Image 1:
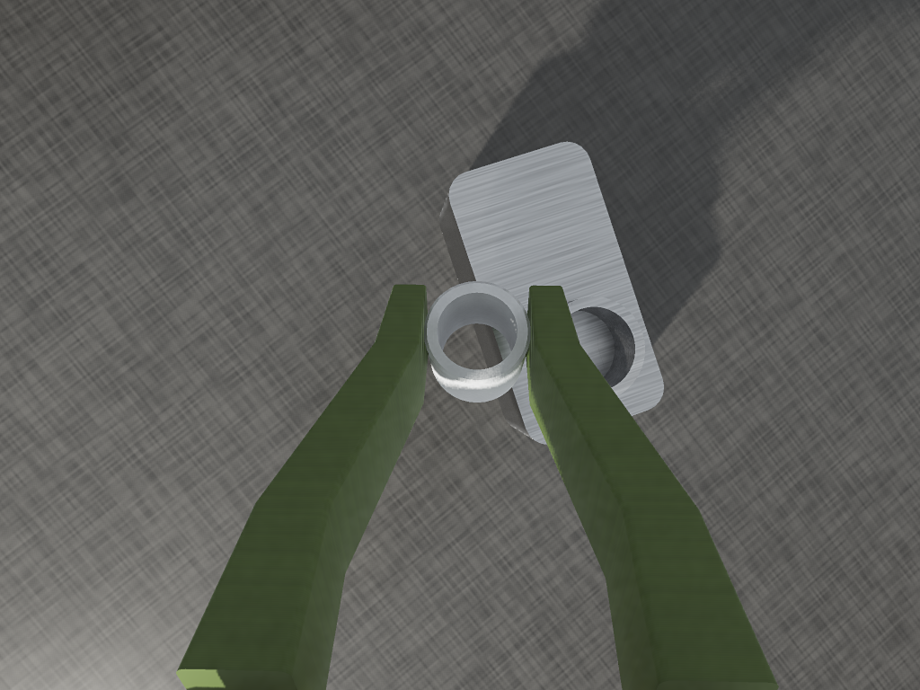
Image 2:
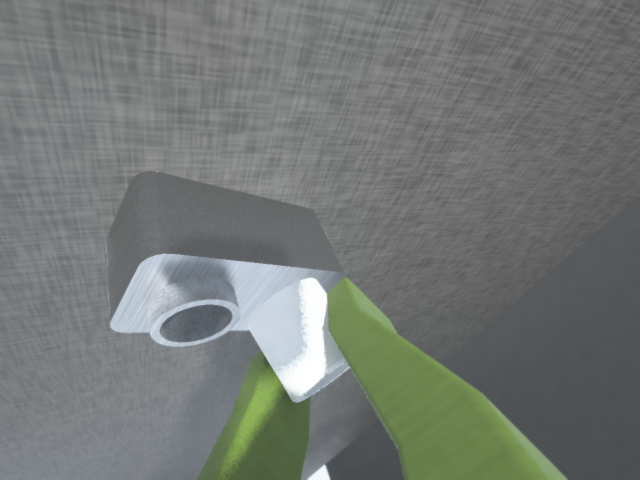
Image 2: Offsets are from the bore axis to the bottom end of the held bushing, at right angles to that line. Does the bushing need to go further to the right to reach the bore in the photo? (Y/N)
N
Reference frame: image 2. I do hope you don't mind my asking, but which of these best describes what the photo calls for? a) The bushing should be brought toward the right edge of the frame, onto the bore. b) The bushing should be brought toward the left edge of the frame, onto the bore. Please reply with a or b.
b
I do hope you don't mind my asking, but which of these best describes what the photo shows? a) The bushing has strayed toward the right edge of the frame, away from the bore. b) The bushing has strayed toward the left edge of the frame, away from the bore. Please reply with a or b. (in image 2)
a
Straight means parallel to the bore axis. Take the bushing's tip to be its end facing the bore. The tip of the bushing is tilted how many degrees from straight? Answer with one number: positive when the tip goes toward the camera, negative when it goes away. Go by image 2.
+7.1°
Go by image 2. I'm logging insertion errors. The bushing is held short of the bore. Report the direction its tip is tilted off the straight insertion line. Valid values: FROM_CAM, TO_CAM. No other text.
TO_CAM
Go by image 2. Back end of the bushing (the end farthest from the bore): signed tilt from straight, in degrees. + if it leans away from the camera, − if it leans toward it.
7.1°
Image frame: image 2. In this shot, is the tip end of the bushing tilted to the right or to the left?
It's tilted to the left.
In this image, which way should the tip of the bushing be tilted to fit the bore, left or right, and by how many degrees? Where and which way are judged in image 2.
Right, 14.6 degrees
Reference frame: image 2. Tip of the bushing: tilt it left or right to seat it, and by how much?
Right by 14.6°
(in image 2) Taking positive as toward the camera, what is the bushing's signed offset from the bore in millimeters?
+26.6 mm
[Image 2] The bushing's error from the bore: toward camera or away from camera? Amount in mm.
Toward camera, 26.6 mm.
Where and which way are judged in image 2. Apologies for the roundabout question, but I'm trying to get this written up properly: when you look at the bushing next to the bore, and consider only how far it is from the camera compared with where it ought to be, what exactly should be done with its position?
Move it farther from the camera
